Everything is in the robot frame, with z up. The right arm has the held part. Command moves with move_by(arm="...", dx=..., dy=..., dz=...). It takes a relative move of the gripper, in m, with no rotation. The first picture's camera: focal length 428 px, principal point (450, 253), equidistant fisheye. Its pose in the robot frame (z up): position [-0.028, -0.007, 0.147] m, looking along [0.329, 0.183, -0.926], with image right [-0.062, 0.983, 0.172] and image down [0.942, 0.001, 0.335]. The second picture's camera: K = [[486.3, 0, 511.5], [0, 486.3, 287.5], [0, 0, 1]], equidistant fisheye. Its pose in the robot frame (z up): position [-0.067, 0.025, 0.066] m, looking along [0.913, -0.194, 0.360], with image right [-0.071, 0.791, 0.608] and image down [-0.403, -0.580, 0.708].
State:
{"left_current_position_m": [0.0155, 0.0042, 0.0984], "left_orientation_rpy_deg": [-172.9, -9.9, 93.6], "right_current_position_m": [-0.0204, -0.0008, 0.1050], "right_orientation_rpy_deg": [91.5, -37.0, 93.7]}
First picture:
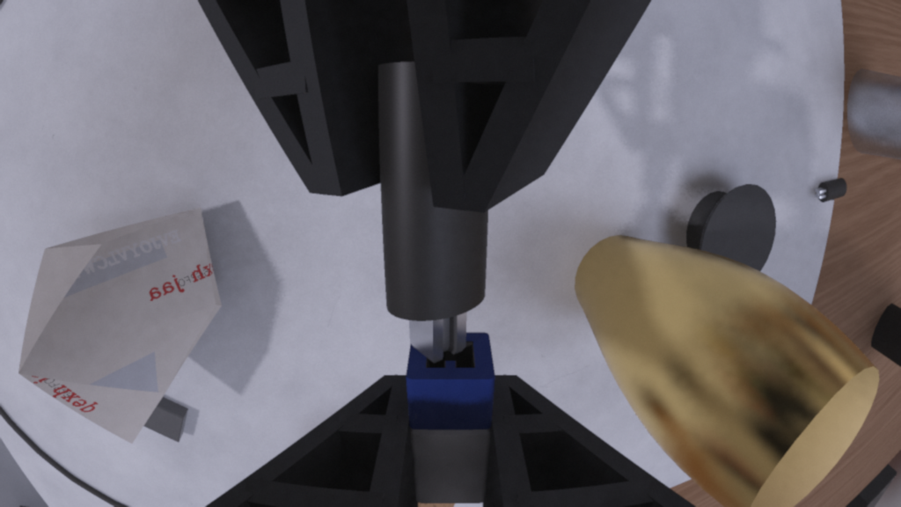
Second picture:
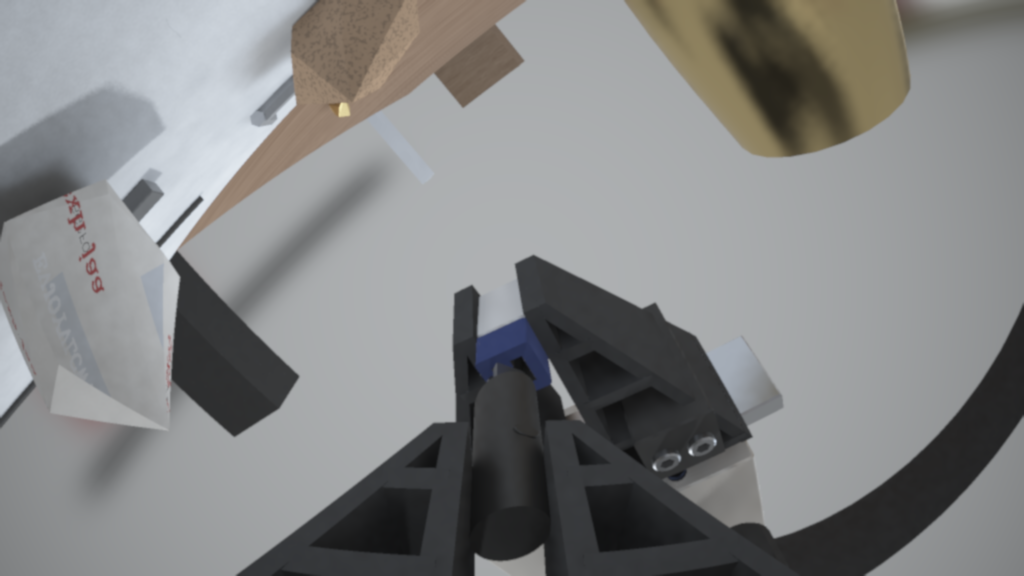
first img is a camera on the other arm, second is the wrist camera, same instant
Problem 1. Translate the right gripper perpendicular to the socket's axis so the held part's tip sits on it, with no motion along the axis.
move_by(arm="right", dx=-0.0001, dy=0.0014, dz=0.0010)

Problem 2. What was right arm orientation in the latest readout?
[91.5, -37.0, 93.7]

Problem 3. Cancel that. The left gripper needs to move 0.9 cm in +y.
move_by(arm="left", dx=0.0000, dy=0.0090, dz=0.0000)
